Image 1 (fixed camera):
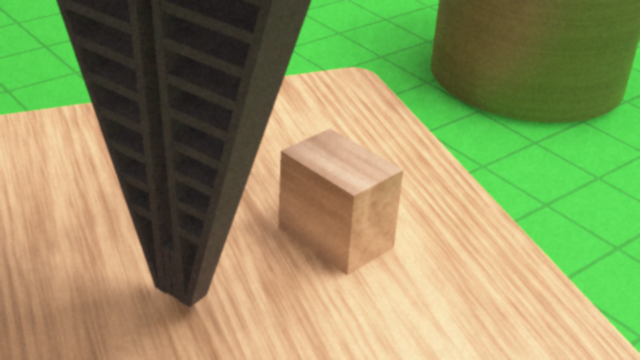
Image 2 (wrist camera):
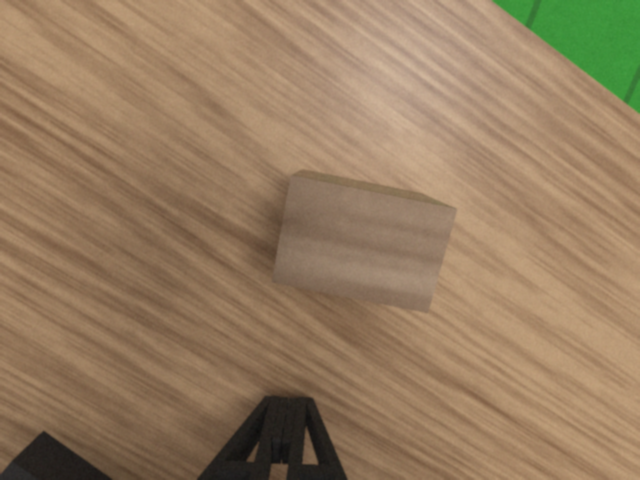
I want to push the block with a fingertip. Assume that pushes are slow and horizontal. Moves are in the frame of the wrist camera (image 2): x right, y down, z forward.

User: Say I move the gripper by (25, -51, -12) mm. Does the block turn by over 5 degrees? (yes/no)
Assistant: yes

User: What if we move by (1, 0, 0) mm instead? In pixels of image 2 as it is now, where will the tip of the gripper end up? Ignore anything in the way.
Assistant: (291, 407)
